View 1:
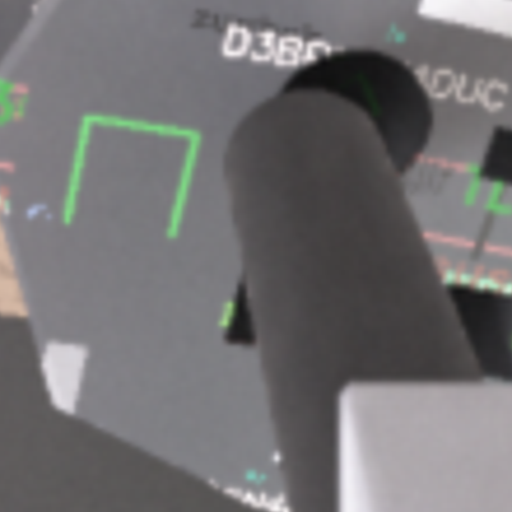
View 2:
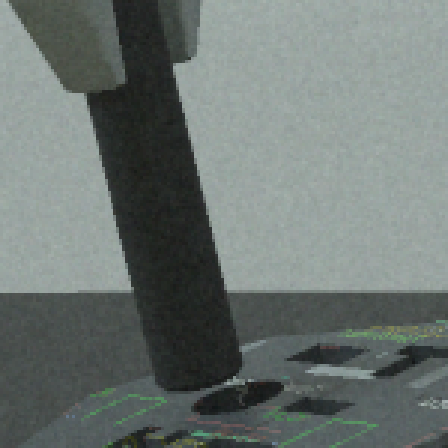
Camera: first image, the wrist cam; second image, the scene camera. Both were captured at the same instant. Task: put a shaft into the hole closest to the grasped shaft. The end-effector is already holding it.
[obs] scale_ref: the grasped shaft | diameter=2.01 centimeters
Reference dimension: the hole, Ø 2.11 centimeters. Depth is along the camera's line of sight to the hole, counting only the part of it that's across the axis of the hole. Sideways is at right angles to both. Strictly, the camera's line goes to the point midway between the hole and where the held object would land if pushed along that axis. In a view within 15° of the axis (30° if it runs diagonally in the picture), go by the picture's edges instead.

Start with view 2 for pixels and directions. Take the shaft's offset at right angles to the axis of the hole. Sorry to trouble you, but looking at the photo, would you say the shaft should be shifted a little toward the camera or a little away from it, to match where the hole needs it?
toward

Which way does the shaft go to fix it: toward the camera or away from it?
Toward the camera, 3 mm.

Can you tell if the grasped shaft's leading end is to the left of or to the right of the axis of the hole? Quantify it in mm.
left, 7 mm

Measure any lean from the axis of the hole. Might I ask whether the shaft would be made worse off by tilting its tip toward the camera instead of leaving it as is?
Yes

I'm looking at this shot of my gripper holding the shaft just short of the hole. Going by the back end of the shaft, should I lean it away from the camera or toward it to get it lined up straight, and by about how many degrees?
Toward the camera, 2°

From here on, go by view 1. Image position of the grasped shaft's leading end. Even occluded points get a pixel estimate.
(302, 158)

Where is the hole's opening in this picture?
(351, 123)

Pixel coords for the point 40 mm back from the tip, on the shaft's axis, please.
(354, 324)

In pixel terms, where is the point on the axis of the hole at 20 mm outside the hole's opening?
(381, 197)

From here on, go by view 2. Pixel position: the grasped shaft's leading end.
(201, 381)

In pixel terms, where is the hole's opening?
(237, 397)

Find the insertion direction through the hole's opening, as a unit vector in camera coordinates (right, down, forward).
[0.23, 0.91, 0.34]

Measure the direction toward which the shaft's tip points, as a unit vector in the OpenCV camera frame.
[0.22, 0.93, 0.31]

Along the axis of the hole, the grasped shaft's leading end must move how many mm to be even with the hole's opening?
5 mm

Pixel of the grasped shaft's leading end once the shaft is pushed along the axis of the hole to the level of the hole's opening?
(207, 402)

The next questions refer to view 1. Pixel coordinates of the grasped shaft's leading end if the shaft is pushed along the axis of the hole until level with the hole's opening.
(296, 141)
